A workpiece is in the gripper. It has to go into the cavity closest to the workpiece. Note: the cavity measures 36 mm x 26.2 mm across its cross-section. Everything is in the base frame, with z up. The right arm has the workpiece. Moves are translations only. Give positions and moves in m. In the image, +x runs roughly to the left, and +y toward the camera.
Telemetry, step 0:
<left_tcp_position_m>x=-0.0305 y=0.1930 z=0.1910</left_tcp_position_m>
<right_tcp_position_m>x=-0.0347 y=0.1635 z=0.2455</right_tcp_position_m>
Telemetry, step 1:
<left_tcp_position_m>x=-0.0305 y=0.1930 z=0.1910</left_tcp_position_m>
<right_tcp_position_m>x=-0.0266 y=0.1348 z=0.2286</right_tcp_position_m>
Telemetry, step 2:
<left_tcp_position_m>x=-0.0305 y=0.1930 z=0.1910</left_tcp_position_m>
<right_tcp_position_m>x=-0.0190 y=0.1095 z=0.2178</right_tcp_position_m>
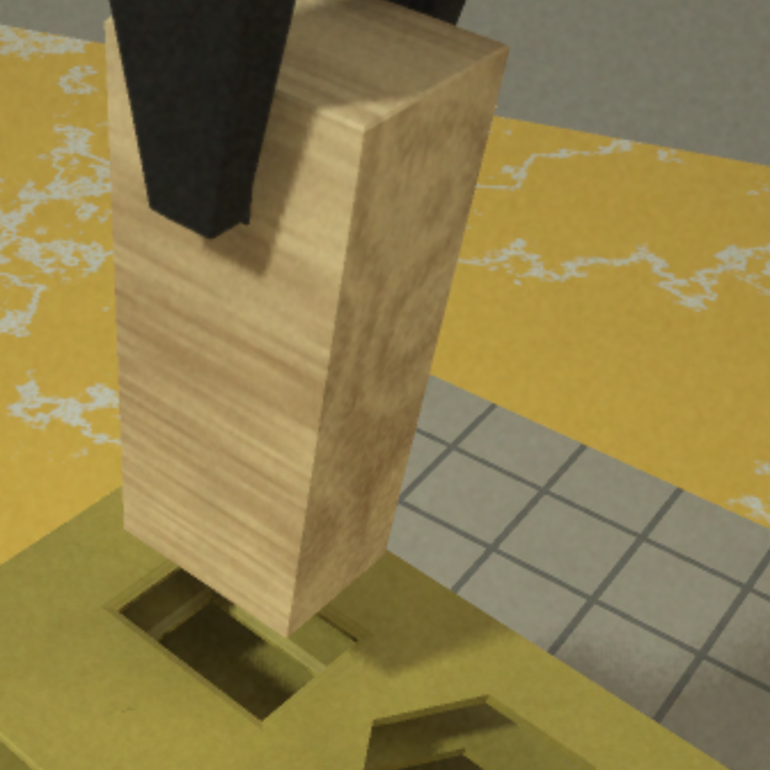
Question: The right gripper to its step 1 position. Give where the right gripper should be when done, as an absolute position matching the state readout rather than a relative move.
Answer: x=-0.0266 y=0.1348 z=0.2286

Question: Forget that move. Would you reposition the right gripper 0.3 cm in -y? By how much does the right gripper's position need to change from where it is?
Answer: x=0.0000 y=-0.0030 z=0.0000
